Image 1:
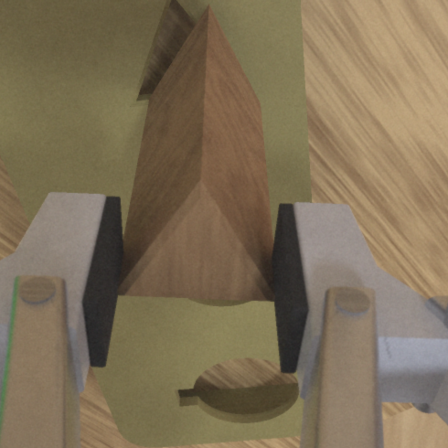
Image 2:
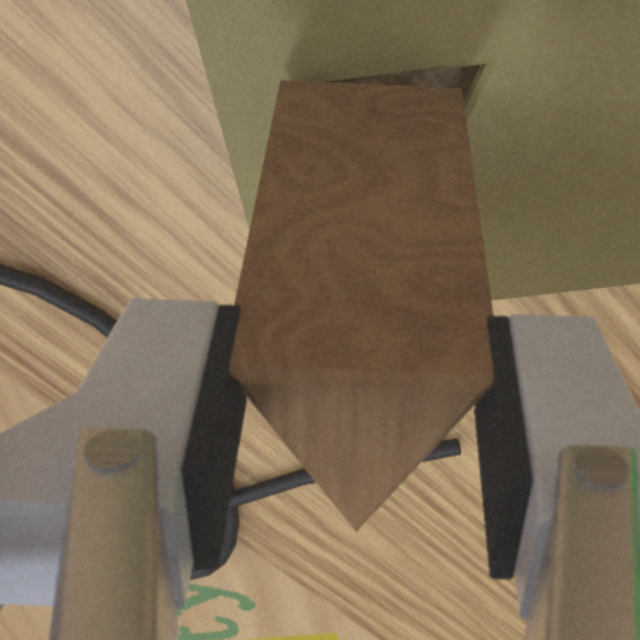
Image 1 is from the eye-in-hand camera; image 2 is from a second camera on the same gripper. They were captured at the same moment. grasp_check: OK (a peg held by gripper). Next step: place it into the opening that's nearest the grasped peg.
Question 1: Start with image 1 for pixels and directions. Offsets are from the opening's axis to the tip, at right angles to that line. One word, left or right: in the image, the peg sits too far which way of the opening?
right

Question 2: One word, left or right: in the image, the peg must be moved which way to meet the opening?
left

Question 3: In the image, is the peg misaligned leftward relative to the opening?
No

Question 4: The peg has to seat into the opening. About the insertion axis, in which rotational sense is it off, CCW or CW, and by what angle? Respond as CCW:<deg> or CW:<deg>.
CW:11.0
